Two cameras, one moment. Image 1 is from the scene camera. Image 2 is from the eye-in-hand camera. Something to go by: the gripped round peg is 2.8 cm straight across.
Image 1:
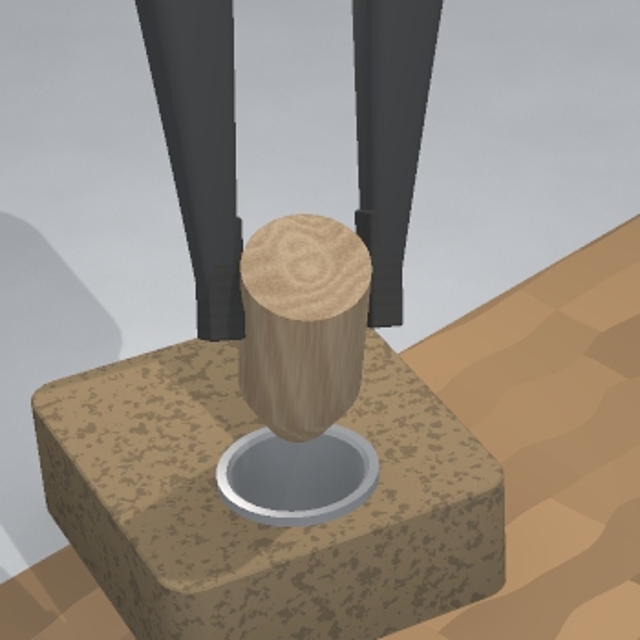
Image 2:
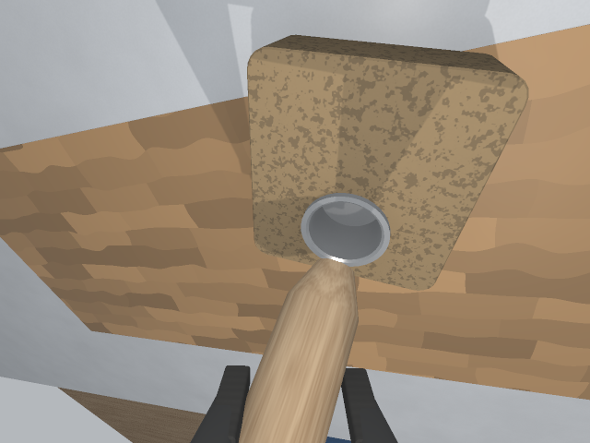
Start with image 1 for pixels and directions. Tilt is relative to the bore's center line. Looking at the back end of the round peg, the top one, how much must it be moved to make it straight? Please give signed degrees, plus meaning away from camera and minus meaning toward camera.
+24°
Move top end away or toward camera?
away
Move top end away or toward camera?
away
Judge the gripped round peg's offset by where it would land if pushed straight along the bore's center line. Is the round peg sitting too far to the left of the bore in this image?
No
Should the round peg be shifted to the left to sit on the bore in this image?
Yes
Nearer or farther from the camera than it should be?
nearer
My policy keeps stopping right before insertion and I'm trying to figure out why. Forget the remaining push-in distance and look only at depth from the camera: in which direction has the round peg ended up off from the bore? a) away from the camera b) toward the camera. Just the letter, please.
b
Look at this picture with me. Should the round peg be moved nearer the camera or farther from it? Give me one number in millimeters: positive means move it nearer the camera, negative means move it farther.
-2.8 mm
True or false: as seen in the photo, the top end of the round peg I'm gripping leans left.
False
